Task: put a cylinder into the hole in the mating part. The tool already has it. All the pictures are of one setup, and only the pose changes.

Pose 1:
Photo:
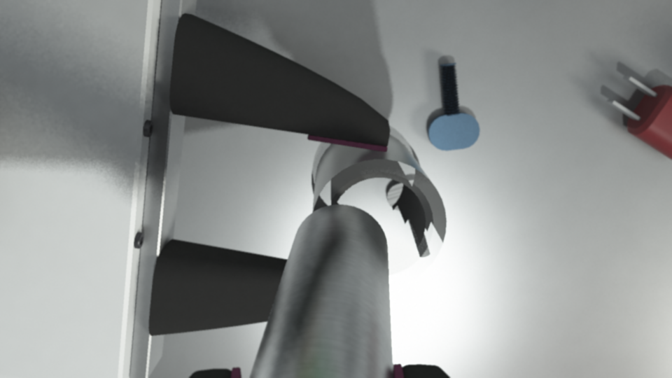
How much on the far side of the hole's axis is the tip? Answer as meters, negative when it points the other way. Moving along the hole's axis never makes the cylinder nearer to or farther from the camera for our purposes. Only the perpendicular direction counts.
+0.0038
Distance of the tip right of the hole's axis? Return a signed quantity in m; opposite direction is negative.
-0.0118
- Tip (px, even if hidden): (340, 246)
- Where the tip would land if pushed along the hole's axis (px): (340, 244)

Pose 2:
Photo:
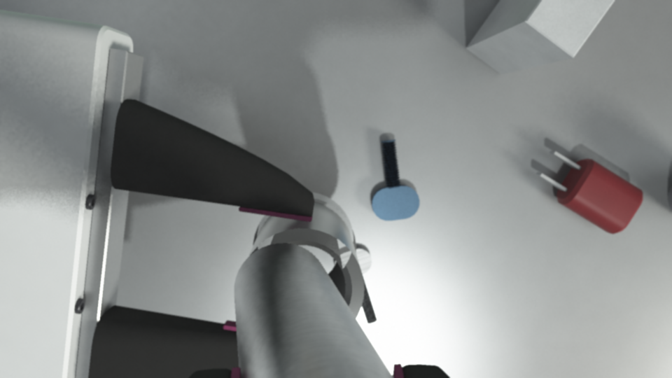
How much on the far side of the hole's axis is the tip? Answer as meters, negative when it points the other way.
-0.0040
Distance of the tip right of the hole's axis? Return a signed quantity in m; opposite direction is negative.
-0.0064
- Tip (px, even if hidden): (280, 287)
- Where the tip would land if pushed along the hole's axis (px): (283, 275)

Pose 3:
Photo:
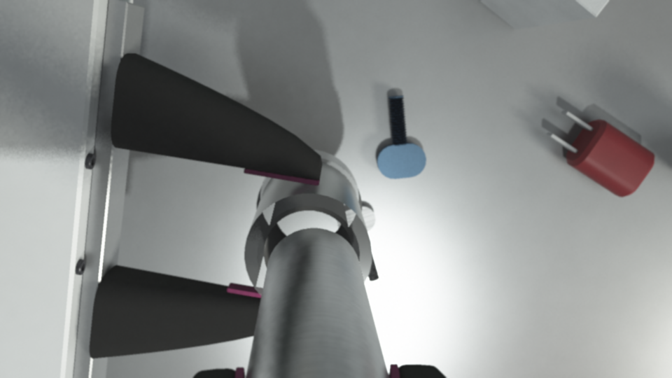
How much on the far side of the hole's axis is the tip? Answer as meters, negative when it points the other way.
+0.0014
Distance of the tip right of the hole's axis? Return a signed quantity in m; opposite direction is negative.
+0.0016
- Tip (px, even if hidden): (313, 271)
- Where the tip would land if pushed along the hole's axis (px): (313, 260)
